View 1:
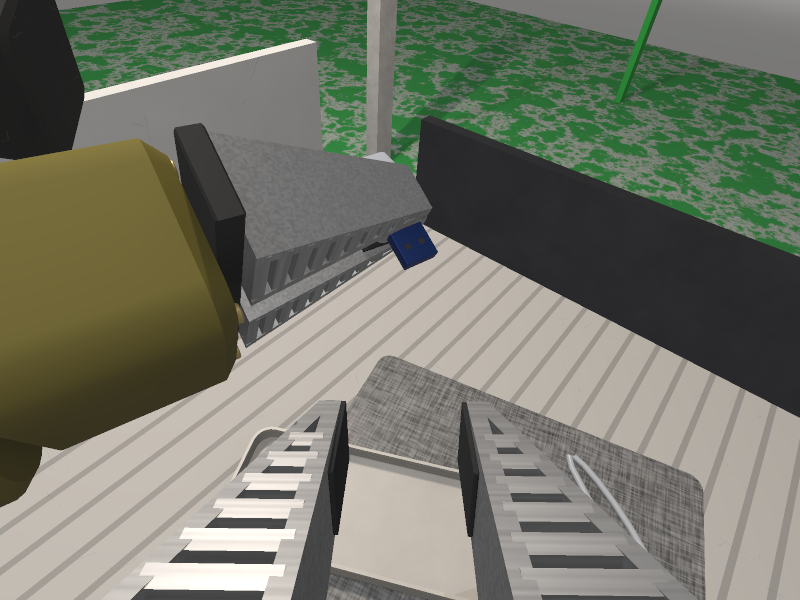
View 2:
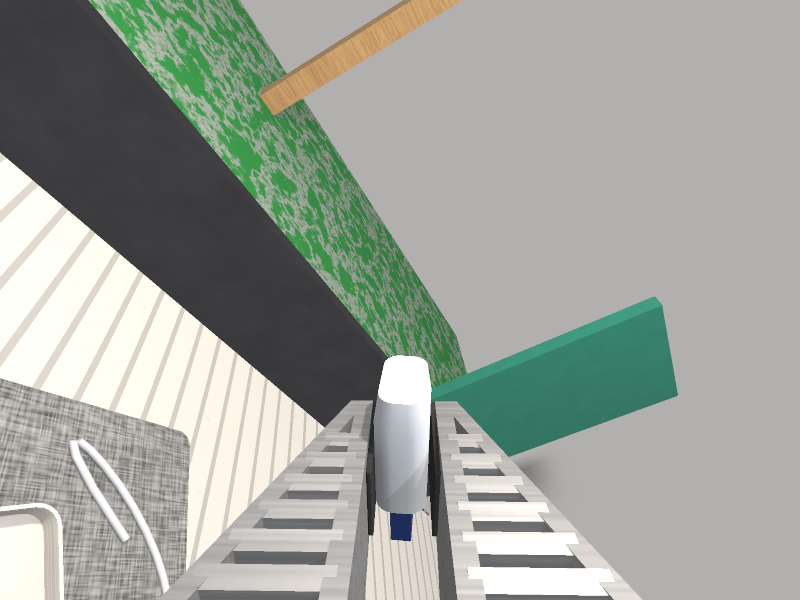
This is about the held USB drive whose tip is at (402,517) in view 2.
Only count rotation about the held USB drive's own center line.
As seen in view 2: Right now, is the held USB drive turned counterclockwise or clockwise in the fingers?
Clockwise

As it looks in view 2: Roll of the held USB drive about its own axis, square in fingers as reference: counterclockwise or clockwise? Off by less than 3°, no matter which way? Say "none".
Clockwise

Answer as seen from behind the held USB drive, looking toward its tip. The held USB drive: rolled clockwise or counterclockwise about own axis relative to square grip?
Clockwise

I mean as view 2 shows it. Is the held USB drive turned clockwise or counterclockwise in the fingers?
Clockwise

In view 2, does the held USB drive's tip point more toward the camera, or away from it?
Away
